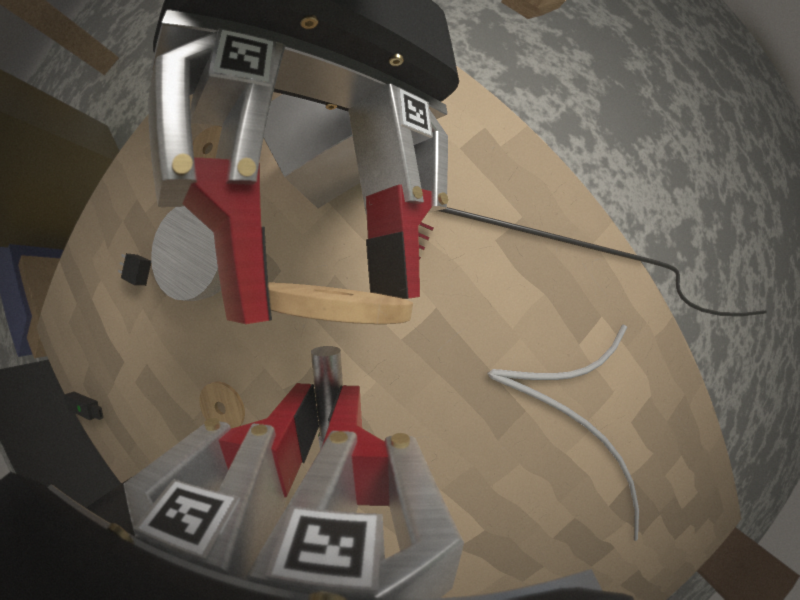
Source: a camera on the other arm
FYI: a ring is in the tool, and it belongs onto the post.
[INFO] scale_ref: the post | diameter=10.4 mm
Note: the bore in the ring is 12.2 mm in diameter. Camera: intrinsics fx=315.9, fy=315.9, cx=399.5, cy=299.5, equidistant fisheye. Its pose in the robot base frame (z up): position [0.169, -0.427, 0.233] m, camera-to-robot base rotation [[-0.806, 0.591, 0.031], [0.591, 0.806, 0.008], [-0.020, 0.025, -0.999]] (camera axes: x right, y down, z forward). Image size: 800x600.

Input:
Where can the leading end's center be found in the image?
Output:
(331, 308)
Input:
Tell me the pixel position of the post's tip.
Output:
(325, 350)
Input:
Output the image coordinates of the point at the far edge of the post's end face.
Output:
(325, 346)
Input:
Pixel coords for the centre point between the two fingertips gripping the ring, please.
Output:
(331, 307)
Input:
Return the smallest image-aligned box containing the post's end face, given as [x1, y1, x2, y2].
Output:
[310, 345, 340, 356]
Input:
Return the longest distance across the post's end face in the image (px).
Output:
30 px
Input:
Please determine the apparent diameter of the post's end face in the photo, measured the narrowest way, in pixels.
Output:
10 px
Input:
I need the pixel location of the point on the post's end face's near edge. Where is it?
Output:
(325, 356)
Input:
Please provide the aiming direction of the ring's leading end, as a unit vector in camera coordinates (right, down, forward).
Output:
[-0.13, 0.99, 0.07]
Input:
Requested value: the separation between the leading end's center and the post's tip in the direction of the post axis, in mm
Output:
17.3 mm
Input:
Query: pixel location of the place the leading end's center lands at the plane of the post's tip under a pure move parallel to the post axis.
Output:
(335, 363)
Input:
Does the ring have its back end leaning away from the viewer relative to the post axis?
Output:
yes
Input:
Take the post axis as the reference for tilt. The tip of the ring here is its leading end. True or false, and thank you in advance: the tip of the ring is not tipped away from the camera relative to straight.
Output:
True
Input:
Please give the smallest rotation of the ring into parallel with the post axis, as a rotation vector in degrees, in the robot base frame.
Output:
[-5, 5, 7]
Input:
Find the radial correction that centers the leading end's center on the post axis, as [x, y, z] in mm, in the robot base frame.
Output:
[3.5, -4.8, -10.5]
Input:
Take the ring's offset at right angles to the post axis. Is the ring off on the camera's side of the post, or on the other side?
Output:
the camera's side
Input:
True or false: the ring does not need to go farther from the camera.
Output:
False
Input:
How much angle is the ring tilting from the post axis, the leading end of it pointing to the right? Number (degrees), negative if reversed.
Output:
-9.0
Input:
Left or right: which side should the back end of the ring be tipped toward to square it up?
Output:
Left
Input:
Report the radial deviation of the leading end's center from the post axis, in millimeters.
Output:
12.1 mm
